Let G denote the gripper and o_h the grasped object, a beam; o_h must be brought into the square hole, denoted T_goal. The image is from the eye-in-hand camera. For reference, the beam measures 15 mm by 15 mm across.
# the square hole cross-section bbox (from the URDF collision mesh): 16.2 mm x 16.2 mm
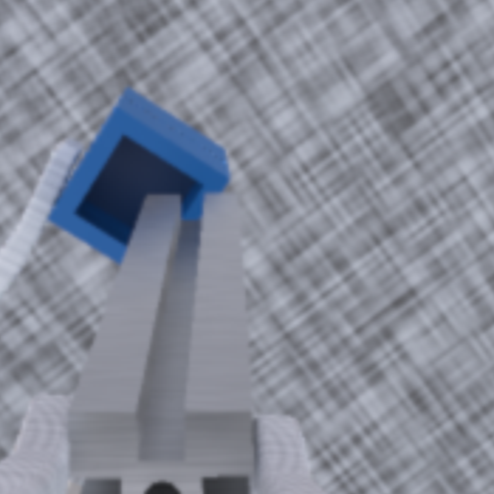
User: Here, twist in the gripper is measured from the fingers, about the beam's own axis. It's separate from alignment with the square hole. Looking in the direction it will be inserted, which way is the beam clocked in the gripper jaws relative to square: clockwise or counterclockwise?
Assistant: Counterclockwise
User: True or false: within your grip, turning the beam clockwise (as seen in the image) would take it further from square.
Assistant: False
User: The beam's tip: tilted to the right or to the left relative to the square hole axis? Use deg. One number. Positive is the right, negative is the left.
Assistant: 1
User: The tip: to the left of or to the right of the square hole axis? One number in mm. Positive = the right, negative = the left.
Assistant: 9
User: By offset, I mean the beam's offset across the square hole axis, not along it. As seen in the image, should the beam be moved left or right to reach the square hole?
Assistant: Left
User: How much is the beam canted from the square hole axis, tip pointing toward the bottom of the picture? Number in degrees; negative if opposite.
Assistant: 1
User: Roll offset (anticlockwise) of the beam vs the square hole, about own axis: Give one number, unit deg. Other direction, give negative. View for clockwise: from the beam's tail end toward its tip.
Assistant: 34
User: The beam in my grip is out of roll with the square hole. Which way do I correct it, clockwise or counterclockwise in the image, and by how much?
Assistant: Clockwise, by 34°.
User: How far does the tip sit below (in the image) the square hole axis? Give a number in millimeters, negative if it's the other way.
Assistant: 5
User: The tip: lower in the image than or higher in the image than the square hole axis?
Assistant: Lower
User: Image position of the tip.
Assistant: (193, 239)
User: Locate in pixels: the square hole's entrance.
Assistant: (138, 199)
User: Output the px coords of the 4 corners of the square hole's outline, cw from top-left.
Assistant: (123, 133), (204, 185), (153, 263), (73, 213)
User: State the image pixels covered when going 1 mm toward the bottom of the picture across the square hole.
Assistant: 5.8
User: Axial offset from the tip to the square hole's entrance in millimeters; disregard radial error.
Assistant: Can't tell exactly from nearly end-on: roughly 7 to 35 mm. A look from the side would settle it.
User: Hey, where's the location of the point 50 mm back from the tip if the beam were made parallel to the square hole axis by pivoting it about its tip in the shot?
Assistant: (194, 303)
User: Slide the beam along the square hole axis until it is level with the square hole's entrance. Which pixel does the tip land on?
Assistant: (193, 227)
